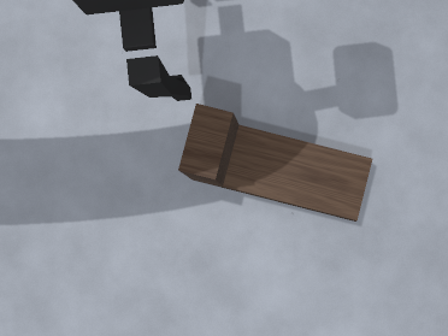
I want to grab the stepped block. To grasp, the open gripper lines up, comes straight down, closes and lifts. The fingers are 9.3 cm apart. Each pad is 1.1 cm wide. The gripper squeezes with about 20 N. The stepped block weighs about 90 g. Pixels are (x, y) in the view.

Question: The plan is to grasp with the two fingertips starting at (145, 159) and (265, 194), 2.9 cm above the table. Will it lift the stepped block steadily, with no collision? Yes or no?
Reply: Yes
